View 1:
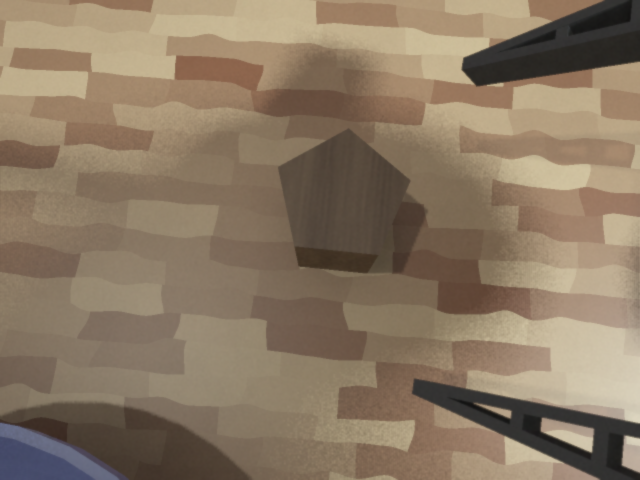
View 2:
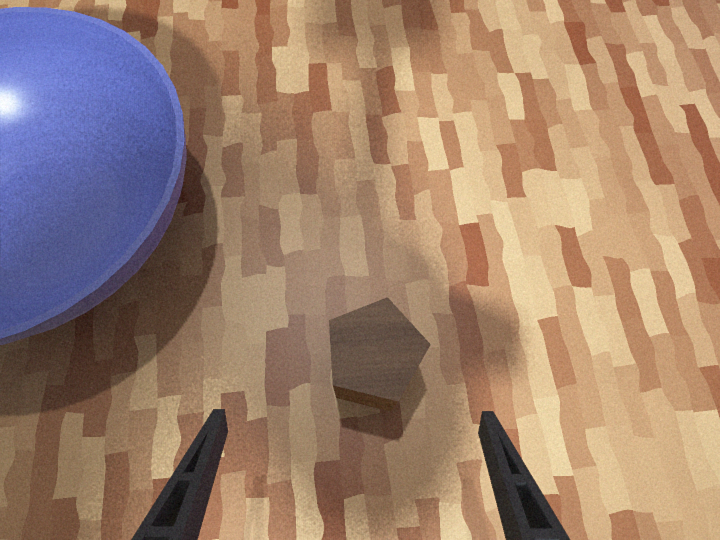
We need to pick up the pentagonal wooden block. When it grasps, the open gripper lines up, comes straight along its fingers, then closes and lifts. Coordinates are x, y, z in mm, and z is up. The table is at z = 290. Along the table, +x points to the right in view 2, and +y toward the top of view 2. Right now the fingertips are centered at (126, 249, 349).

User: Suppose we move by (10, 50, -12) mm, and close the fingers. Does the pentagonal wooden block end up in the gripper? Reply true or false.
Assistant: false
